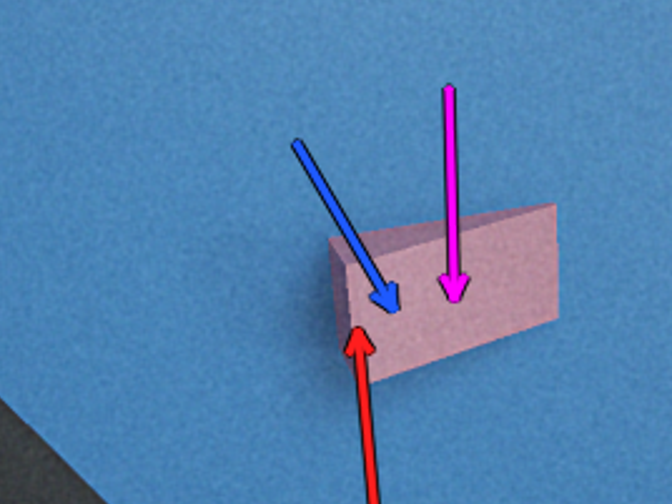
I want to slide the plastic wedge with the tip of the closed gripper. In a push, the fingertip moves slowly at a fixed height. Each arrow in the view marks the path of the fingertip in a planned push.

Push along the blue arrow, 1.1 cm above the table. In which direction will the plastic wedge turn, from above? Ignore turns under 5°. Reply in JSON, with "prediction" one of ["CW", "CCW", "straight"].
{"prediction": "CCW"}
